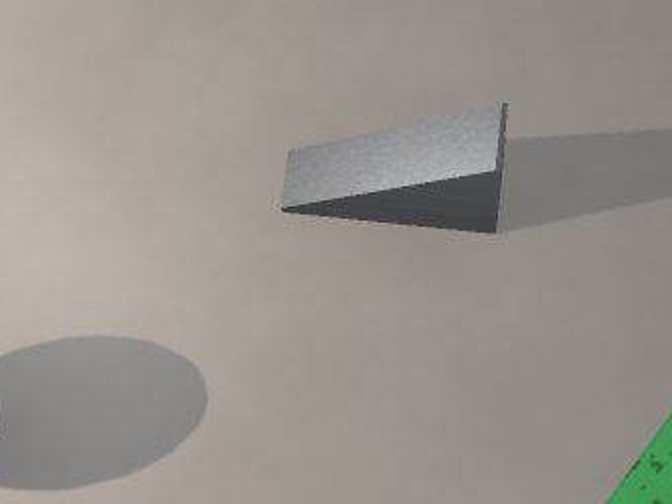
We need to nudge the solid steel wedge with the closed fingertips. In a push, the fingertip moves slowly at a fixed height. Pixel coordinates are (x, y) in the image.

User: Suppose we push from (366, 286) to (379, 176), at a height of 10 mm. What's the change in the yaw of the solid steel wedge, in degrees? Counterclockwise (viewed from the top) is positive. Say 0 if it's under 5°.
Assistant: -34
